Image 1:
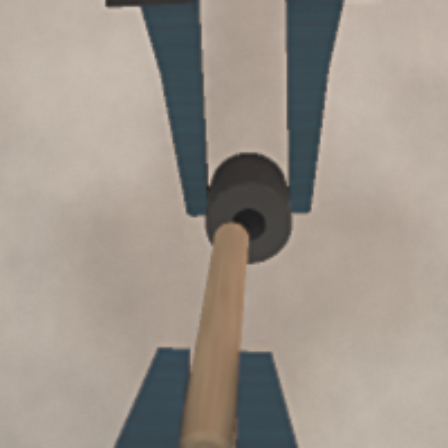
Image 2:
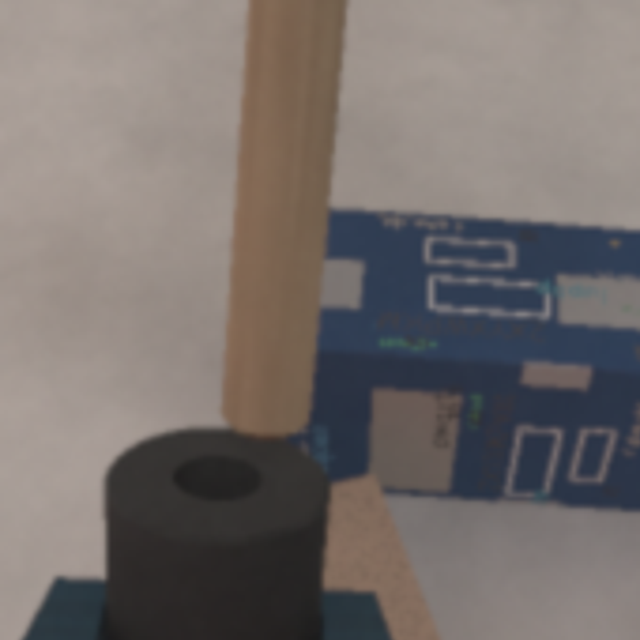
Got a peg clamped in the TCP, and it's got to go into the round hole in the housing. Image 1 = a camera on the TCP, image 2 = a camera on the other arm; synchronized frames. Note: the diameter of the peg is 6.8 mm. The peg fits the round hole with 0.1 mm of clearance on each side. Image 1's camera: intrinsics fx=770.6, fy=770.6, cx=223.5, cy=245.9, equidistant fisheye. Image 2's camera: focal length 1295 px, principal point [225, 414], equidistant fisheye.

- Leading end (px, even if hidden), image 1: [231, 237]
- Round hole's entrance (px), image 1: [248, 224]
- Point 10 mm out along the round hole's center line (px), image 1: [248, 244]
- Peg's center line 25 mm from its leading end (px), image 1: [224, 295]
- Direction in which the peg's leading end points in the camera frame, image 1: [0.06, -0.40, 0.91]
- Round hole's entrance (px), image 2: [217, 477]
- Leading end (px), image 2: [264, 424]
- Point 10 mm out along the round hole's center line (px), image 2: [221, 361]
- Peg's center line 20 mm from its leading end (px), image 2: [284, 173]
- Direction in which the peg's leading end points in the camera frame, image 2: [-0.06, 0.89, 0.45]
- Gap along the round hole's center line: 4.4 mm
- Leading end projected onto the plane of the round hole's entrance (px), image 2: [261, 474]
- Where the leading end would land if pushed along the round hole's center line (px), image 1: [232, 229]
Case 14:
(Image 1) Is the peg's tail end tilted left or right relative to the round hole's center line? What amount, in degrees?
2° left
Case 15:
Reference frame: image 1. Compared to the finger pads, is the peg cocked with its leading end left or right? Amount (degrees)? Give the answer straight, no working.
2° right
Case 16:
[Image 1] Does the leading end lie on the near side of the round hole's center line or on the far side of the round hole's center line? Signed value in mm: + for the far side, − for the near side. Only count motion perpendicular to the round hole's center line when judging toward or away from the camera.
1.0
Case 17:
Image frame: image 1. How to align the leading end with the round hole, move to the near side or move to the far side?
Near side
